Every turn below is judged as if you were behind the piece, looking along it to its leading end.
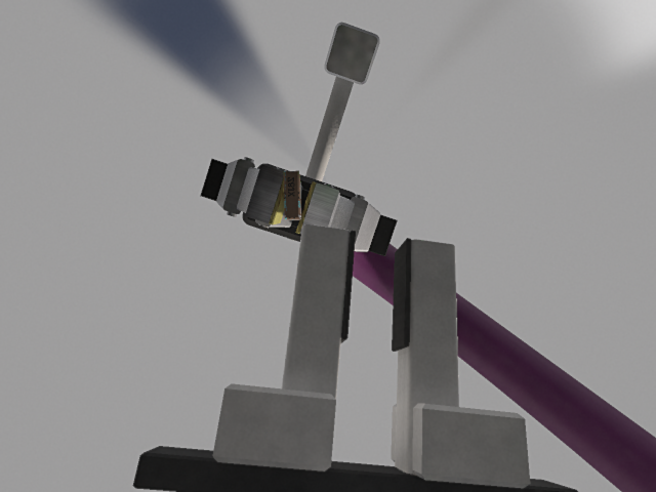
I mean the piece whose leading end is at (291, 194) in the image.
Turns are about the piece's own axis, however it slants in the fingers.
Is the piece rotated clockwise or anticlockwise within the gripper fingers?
Clockwise
